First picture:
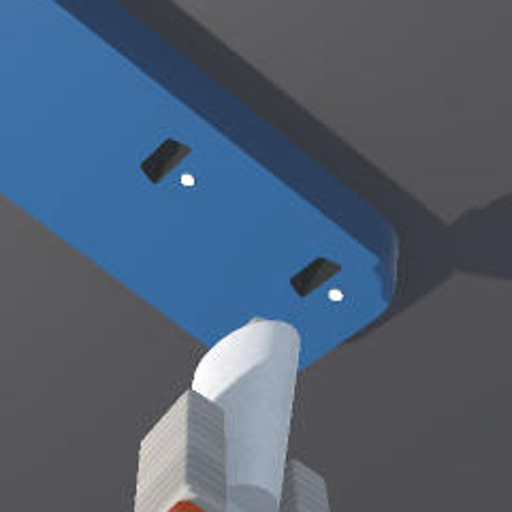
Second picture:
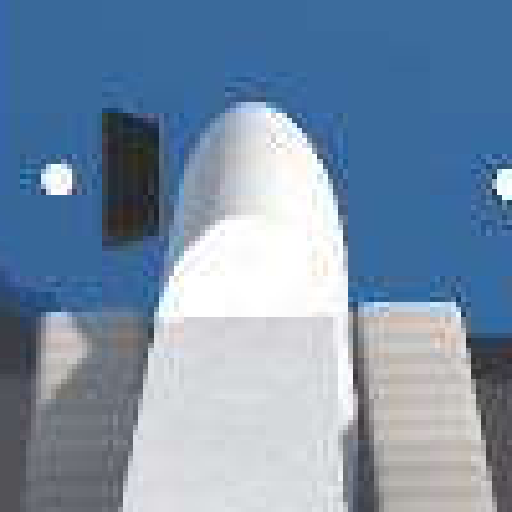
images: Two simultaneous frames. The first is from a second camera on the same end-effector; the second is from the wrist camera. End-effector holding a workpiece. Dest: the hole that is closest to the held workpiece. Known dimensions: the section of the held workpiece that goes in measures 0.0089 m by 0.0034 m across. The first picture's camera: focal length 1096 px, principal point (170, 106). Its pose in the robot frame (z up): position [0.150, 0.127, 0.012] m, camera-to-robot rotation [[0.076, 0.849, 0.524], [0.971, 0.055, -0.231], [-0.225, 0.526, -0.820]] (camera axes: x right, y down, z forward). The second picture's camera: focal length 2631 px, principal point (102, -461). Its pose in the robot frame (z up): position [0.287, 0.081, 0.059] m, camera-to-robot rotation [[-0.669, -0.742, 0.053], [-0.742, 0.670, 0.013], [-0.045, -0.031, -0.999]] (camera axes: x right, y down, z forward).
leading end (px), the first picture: (250, 334)
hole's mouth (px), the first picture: (313, 276)
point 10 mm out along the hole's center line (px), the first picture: (305, 320)
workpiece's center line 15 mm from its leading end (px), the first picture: (235, 417)
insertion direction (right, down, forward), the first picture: [0.23, -0.53, 0.82]
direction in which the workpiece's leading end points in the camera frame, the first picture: [0.19, -0.53, 0.83]
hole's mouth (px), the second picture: (129, 178)
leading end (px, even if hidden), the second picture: (260, 252)
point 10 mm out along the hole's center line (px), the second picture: (124, 212)
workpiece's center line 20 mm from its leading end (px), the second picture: (254, 353)
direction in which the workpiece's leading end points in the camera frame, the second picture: [0.07, 0.01, 1.00]
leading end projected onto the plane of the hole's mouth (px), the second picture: (255, 180)
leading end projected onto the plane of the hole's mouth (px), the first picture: (272, 244)

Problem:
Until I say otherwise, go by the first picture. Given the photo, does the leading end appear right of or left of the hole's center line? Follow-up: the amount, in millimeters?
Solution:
7 mm left

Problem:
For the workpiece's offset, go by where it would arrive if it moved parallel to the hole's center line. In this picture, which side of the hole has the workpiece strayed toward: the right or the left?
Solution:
It has strayed toward the left.

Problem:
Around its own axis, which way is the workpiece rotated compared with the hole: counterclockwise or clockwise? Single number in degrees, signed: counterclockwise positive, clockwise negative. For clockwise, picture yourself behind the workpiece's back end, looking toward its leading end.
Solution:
2

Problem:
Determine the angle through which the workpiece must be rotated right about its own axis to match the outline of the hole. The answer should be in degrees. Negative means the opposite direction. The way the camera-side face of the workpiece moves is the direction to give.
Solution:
2

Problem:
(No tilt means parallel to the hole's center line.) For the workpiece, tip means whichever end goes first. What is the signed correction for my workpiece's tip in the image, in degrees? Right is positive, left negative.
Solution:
2°

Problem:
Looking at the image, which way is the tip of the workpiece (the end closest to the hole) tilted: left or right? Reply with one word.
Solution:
left

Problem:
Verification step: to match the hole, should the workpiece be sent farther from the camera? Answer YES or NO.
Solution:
YES

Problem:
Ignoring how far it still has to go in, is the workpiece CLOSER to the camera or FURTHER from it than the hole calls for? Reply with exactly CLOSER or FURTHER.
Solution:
CLOSER

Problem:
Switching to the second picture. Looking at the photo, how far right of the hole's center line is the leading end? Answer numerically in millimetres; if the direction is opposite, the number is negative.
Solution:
8
